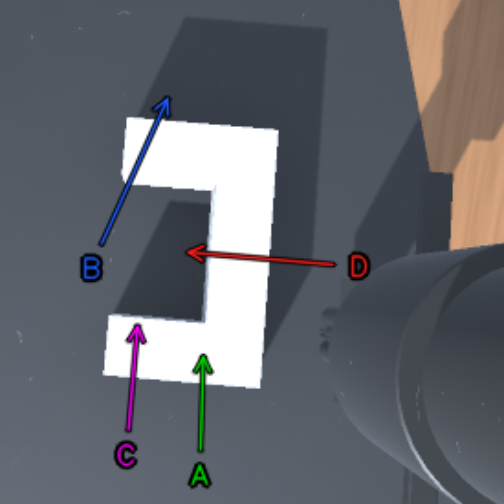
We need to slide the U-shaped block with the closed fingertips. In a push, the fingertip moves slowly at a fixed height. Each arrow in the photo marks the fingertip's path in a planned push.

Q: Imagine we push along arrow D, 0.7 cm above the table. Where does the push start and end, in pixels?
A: From (333, 264) to (188, 252)

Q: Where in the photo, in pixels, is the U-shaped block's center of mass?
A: (205, 253)

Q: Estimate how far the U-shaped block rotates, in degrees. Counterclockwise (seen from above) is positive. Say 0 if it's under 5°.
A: 0
